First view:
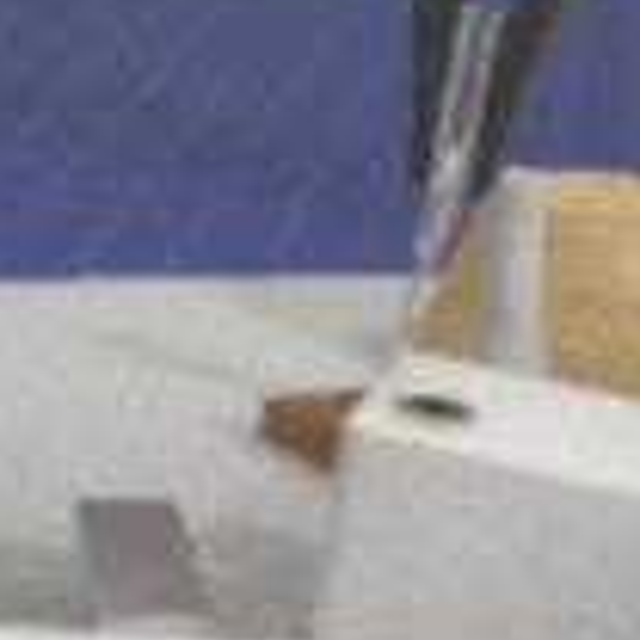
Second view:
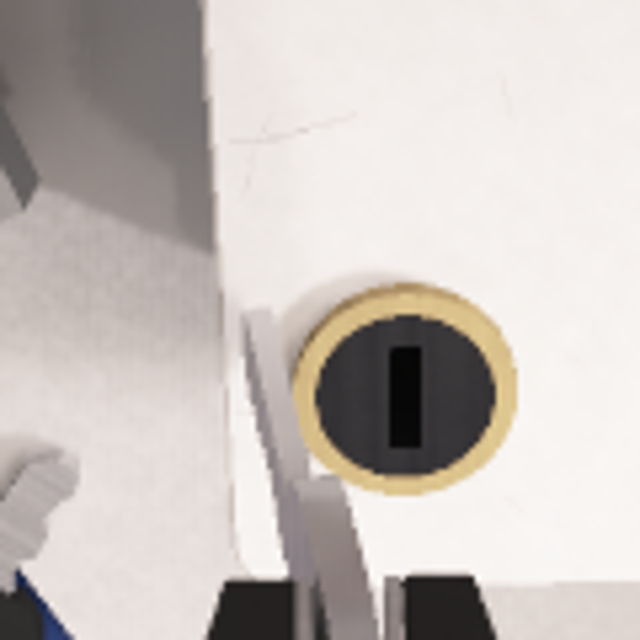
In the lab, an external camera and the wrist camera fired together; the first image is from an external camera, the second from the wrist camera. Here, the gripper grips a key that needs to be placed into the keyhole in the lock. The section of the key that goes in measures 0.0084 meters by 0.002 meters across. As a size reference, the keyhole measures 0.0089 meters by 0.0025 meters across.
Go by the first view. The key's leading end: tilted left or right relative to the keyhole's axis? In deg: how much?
7 degrees left

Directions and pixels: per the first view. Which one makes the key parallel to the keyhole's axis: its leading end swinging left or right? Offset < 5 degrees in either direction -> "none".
Right

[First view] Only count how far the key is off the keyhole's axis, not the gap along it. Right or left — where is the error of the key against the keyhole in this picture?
Left

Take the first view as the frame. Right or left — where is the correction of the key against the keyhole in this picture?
Right

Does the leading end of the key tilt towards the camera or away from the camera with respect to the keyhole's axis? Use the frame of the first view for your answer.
Away

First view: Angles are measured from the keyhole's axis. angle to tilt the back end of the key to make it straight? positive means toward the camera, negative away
-9°

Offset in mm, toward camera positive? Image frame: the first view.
-8.7 mm

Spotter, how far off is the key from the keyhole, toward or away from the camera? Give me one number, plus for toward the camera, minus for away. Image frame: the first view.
-8.7 mm

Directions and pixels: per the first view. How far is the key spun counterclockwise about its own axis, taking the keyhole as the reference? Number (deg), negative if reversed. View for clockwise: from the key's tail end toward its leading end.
0
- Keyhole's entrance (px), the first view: [436, 407]
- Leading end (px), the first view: [388, 377]
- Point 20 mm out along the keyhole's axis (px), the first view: [454, 310]
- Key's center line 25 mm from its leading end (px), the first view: [423, 268]
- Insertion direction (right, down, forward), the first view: [-0.19, 0.97, 0.13]
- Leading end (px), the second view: [254, 332]
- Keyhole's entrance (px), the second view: [405, 398]
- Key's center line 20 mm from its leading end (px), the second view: [290, 489]
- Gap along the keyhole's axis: 1.8 mm
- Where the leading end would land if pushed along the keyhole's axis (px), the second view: [255, 322]
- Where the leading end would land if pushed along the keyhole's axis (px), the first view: [387, 385]

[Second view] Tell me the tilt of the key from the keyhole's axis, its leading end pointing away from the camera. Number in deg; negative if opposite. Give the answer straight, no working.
-8
